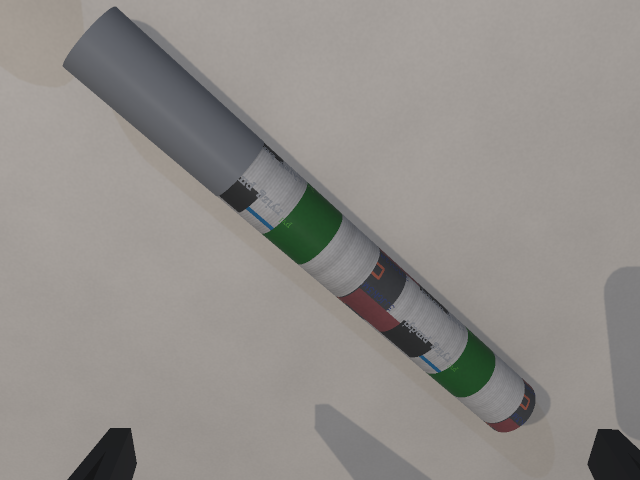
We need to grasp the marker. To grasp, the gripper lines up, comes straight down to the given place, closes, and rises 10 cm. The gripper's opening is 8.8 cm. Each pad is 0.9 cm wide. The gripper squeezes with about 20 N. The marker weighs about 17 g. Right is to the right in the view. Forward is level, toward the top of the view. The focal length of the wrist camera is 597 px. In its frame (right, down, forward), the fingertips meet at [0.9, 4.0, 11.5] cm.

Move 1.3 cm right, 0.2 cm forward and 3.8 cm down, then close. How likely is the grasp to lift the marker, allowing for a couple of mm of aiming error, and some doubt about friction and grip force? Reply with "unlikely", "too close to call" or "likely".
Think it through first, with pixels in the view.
Open fingertips: [226, 322] and [581, 324]
Their height above the table: 1.3 cm
Way in: clear.
The fingers overlap it by 0.3 cm from their tips.
They meet a corner or a slope.
That's too steep for friction to hold.
Answer: unlikely
